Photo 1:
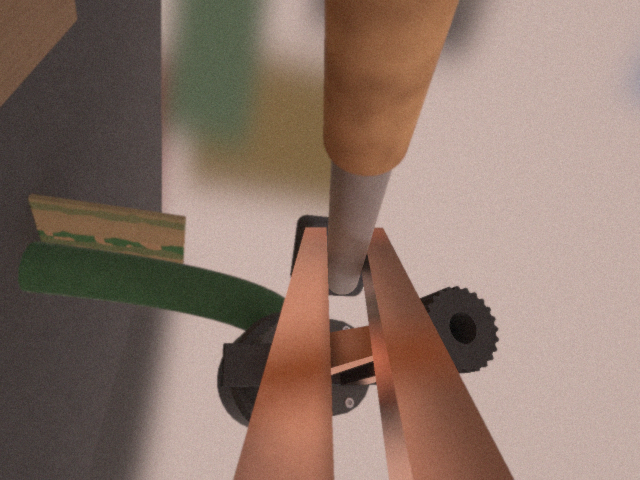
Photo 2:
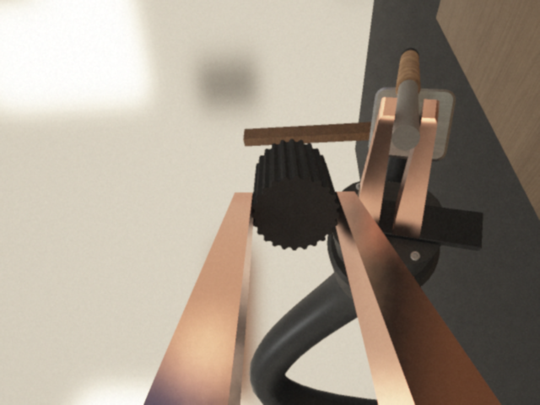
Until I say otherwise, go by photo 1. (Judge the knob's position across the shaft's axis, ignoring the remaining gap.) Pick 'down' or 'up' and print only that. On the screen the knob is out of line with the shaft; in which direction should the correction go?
up
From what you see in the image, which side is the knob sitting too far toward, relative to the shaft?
The right
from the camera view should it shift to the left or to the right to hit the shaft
to the left
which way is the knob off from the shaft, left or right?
right
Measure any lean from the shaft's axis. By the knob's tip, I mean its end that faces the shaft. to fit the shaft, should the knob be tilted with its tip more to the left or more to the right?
left
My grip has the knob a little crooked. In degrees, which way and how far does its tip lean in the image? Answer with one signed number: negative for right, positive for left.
-18°
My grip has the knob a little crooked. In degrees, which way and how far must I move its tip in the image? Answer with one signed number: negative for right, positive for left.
18°
